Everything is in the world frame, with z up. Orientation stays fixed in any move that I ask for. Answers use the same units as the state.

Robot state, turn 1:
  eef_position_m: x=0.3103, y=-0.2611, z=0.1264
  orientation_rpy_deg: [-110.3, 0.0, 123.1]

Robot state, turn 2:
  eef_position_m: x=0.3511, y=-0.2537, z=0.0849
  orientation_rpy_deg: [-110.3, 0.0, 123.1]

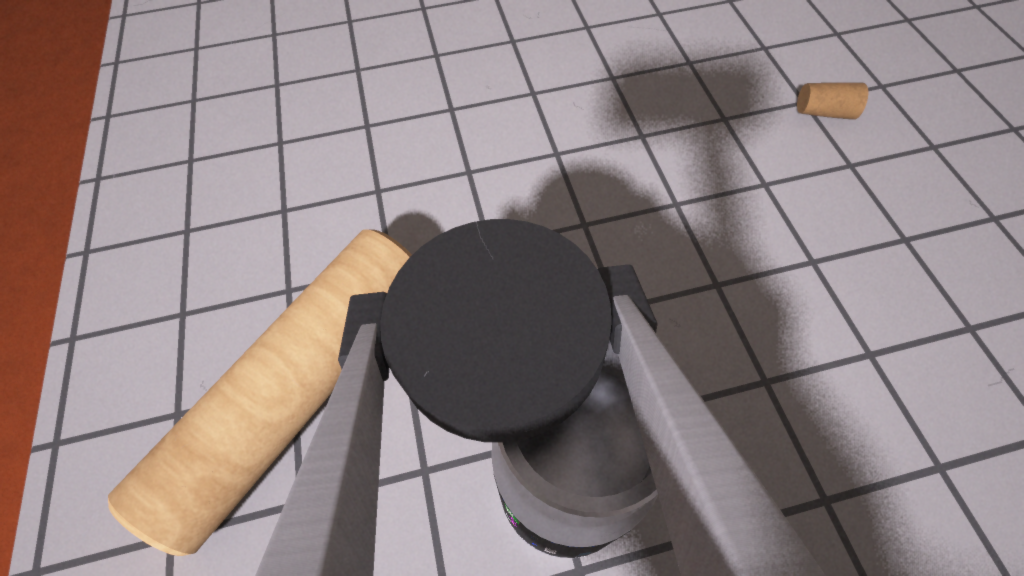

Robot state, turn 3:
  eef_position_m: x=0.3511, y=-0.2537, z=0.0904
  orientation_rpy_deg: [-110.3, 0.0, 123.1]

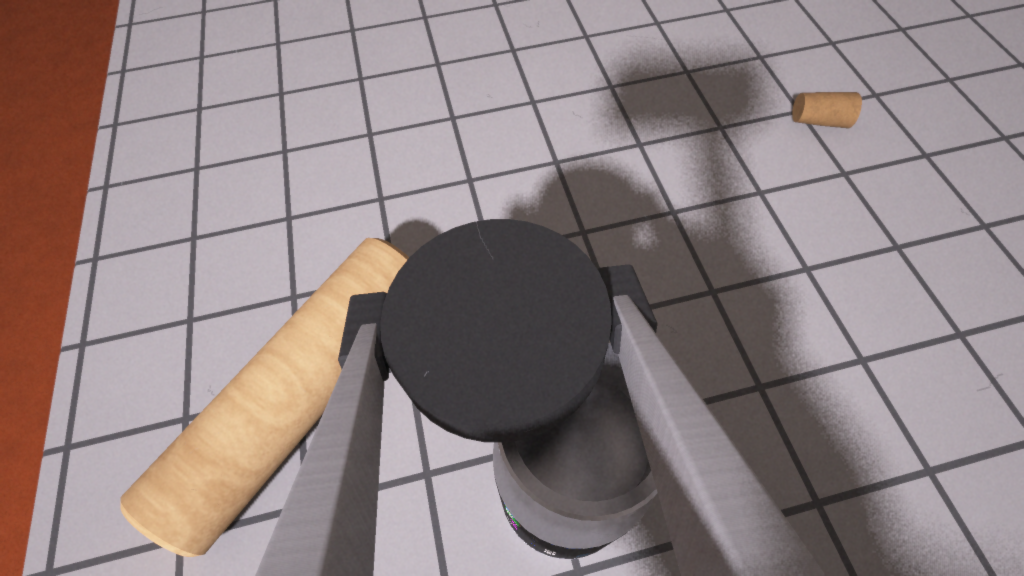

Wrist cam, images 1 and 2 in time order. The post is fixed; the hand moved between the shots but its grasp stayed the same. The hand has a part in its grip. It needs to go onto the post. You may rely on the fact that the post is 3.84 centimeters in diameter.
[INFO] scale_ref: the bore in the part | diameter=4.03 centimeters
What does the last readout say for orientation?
[-110.3, 0.0, 123.1]
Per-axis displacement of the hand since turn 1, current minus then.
x=0.0408, y=0.0074, z=-0.0360
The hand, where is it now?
x=0.3511, y=-0.2537, z=0.0904
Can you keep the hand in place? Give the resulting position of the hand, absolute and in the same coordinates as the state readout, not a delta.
x=0.3511, y=-0.2537, z=0.0904
